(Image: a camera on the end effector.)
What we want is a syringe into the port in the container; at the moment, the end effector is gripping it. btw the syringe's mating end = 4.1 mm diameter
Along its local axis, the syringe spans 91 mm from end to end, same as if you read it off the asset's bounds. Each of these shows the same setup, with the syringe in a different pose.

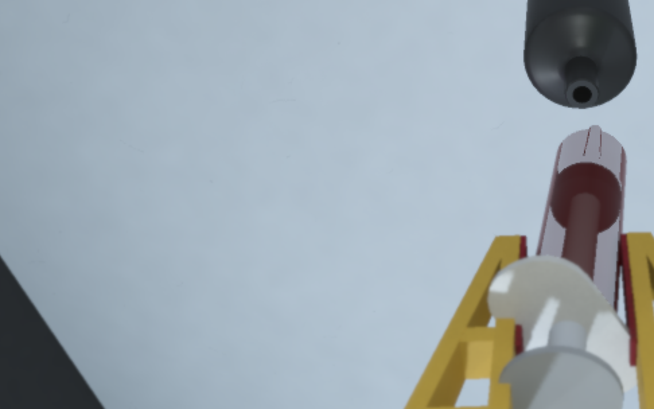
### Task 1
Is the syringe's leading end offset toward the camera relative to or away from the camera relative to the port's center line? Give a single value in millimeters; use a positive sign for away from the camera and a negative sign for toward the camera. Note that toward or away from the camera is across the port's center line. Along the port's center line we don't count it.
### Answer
-1.2
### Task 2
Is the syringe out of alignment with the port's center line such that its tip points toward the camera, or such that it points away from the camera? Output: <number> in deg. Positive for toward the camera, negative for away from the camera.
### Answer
-5
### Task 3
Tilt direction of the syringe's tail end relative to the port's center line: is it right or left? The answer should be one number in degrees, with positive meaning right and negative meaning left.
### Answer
-5
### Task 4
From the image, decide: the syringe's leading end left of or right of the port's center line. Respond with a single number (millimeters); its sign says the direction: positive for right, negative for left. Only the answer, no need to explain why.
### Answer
+2.9

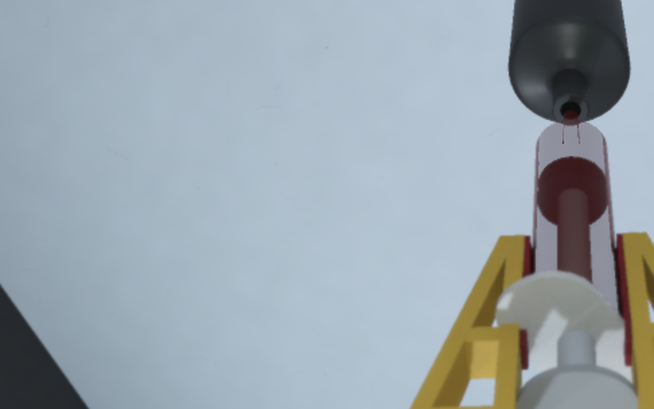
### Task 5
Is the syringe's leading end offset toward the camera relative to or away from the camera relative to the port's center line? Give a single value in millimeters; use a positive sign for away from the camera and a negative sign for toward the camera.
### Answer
0.0
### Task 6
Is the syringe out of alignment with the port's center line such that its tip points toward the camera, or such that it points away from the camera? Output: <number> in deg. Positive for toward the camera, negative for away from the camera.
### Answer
0
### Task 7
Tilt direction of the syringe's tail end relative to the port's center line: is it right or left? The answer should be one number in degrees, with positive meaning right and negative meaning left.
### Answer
0
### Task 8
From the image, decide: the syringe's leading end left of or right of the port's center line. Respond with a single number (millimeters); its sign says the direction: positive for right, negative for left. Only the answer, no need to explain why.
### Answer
0.0

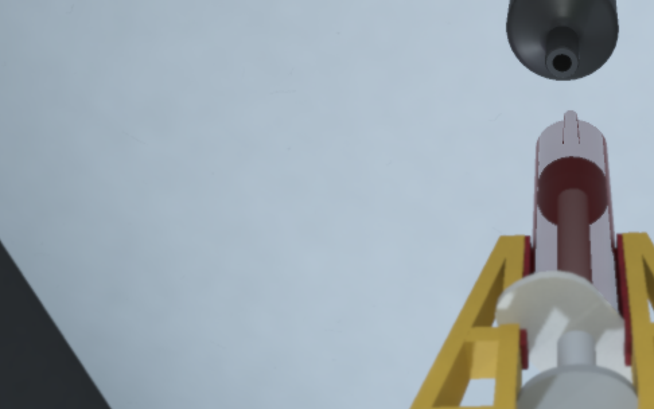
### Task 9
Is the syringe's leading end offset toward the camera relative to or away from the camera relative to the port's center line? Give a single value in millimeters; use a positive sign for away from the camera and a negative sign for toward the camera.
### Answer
+0.5
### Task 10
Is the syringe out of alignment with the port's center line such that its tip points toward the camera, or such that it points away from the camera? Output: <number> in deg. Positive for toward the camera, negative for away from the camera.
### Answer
0
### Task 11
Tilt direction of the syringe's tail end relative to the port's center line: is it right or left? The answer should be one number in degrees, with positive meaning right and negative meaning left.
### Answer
+1
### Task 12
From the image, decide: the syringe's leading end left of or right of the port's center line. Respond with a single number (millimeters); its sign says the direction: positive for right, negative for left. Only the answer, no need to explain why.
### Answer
+2.3

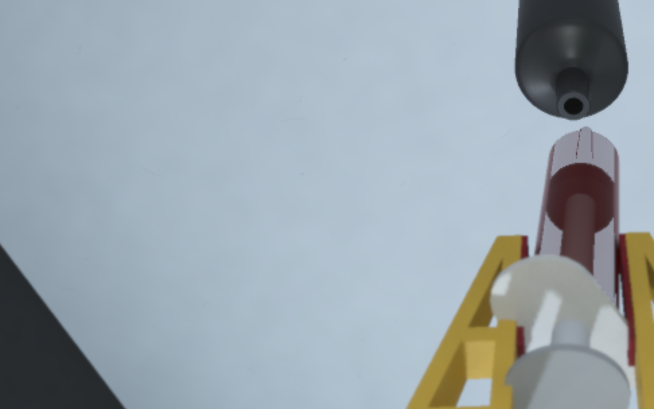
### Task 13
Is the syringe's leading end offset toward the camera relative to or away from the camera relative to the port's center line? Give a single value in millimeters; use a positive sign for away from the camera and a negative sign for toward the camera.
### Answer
-2.8
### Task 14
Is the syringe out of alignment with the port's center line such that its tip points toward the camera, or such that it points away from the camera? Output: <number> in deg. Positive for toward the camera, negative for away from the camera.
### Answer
-5
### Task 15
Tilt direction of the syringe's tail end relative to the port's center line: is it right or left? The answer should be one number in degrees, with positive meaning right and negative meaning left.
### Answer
-4
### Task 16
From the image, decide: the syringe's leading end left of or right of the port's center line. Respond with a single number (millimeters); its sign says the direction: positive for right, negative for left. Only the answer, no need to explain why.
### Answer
+2.8

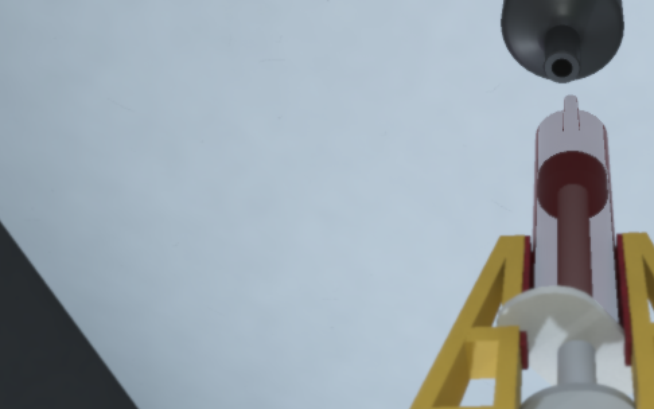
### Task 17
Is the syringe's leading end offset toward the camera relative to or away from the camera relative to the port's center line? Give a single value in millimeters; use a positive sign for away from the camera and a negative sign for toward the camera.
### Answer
+3.6
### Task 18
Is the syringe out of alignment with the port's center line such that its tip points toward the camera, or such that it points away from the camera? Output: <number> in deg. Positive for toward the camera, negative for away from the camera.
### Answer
+2
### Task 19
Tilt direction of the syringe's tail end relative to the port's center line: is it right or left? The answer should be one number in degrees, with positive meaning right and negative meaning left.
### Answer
+1
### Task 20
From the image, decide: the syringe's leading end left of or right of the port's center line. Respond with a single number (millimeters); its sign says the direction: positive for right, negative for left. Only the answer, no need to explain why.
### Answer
+2.2

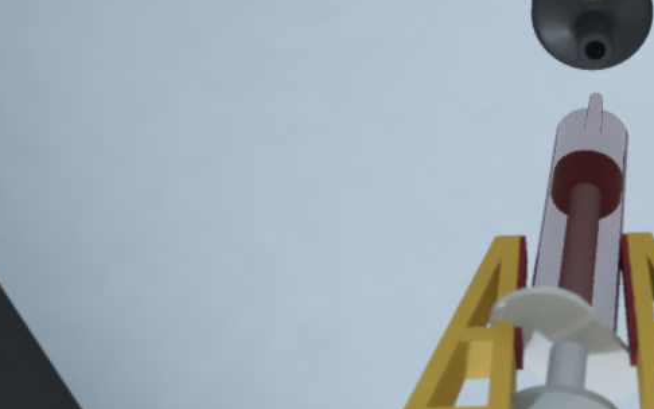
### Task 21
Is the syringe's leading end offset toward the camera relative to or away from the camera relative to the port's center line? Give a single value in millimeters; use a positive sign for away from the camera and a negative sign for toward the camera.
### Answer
+6.6
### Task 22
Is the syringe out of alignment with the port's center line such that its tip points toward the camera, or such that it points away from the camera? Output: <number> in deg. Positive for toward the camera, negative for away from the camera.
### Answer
+5
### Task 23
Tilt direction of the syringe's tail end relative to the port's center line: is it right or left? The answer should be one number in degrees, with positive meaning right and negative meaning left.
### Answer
-6
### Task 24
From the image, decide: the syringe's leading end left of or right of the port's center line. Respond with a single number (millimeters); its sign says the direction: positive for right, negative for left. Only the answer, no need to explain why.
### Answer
-0.6

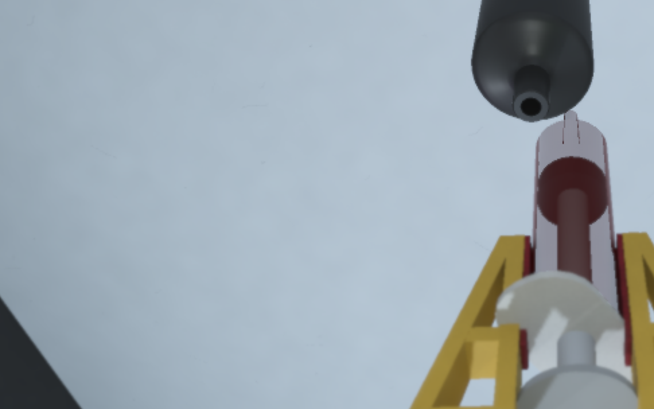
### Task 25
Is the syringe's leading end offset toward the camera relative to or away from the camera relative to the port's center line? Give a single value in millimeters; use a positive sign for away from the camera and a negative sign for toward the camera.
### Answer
+0.2
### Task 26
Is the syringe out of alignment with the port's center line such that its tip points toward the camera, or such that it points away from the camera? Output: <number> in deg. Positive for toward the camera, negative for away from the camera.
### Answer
0
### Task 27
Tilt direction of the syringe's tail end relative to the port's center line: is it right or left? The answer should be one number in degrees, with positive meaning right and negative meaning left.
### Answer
0
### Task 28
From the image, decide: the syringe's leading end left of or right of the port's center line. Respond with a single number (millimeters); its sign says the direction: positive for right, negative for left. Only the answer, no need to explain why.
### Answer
+9.9
